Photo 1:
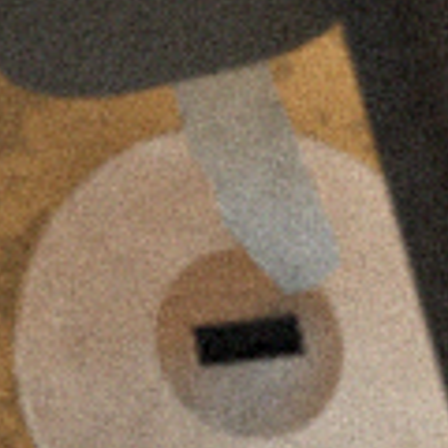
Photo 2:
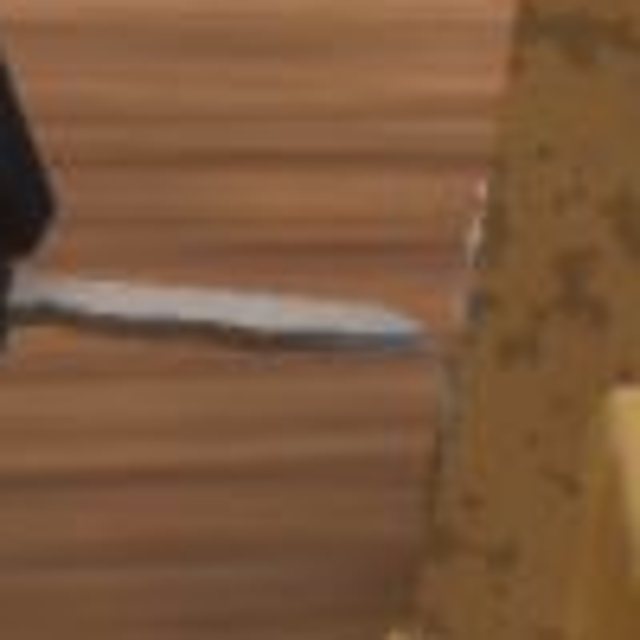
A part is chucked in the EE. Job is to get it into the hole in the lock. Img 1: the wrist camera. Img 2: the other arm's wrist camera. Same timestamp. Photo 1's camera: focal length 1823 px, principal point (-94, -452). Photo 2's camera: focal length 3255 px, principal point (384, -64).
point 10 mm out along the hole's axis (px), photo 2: (340, 316)
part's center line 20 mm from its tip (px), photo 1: (240, 154)
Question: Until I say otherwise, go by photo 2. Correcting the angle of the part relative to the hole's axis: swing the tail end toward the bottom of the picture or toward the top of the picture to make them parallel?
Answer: up
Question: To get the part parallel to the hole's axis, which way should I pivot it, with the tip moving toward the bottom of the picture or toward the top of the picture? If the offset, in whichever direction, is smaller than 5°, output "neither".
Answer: down
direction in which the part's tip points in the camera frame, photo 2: [0.99, 0.10, 0.13]
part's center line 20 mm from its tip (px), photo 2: (178, 318)
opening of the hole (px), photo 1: (248, 340)
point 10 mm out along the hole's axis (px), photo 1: (256, 282)
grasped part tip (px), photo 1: (295, 274)
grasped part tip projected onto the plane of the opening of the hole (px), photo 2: (460, 347)
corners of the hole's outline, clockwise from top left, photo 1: (191, 325), (296, 313), (306, 355), (199, 368)
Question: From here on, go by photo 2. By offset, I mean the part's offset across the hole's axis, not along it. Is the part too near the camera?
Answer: No
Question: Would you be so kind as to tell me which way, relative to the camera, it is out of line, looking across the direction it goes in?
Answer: Away from the camera
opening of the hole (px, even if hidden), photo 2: (459, 340)
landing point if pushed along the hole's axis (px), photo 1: (291, 296)
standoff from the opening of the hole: 3.8 mm
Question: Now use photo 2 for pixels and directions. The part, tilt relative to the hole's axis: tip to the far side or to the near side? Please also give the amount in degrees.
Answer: 12° to the far side
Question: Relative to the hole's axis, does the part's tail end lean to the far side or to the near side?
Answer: near side
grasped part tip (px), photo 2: (416, 338)
